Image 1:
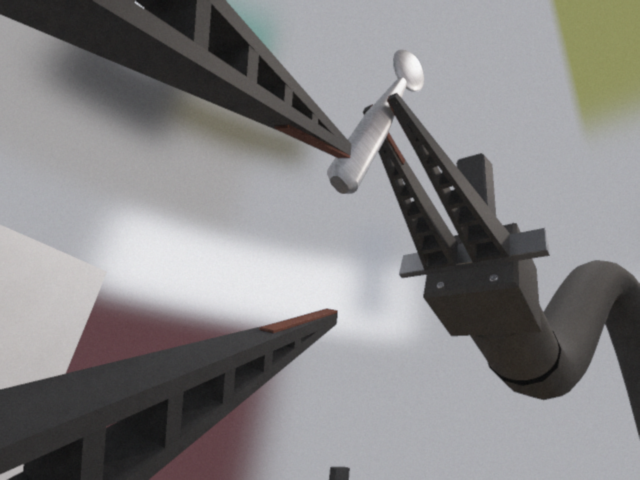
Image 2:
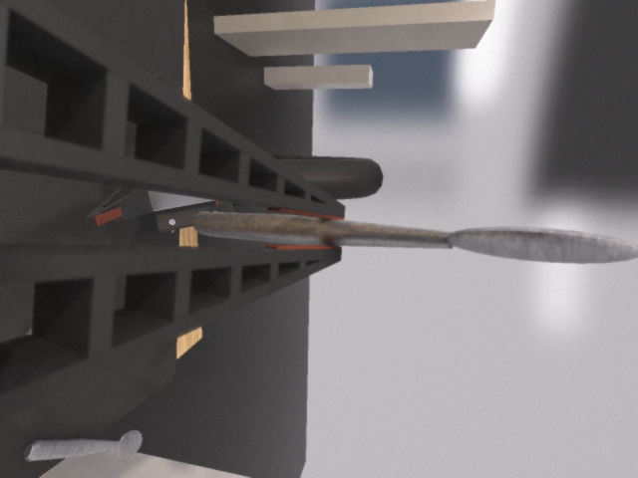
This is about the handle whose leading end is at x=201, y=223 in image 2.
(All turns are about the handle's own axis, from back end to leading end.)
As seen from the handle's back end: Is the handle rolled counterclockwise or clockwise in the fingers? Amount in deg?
clockwise, 12.3°
